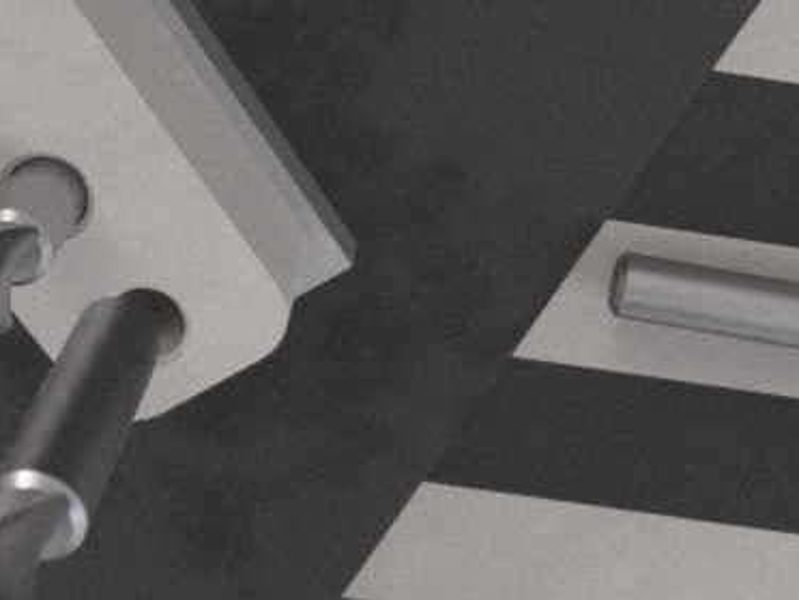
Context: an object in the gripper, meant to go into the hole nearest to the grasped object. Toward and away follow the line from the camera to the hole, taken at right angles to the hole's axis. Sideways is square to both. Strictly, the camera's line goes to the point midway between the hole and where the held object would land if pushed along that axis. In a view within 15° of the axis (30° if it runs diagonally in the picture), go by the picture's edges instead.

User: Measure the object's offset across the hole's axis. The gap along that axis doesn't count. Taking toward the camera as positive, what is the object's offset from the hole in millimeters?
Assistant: 13.1 mm
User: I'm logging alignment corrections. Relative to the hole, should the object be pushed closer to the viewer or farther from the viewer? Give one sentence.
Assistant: It should be pushed farther from the viewer.
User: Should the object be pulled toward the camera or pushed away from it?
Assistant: pushed
